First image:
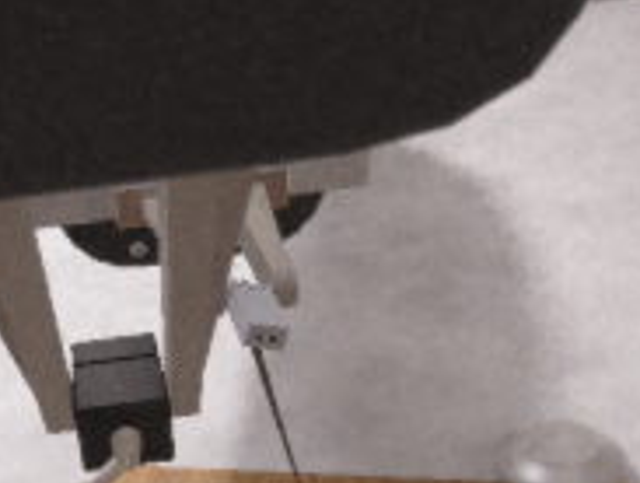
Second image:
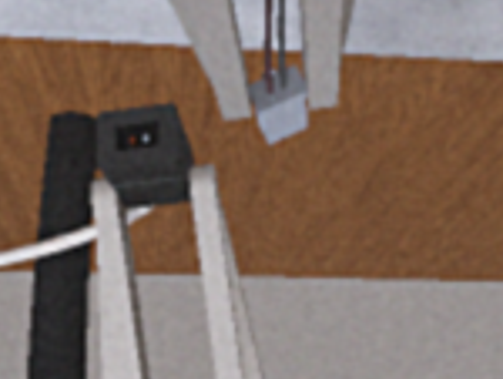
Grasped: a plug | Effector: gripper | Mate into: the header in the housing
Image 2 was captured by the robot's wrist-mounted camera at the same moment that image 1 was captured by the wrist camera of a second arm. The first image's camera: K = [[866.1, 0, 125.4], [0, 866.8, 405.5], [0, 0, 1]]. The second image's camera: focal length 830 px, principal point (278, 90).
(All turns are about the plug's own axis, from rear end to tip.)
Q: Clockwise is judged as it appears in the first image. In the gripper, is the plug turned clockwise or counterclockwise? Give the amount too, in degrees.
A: Clockwise, 18°
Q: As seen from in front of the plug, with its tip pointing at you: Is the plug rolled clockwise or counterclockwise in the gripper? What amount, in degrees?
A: Clockwise, 18°
